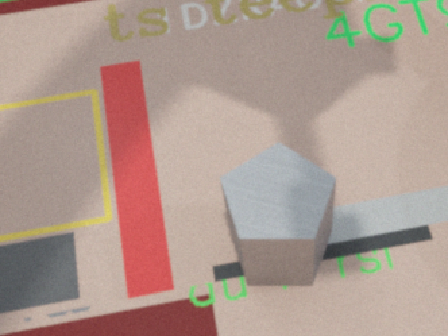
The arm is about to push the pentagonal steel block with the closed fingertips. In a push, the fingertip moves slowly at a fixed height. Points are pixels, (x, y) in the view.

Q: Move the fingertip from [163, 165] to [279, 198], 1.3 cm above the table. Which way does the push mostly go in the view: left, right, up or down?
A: right

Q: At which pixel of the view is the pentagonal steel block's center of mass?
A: [279, 221]

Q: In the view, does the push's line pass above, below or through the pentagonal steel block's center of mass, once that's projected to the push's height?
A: Above it

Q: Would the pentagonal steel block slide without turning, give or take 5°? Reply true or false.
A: false
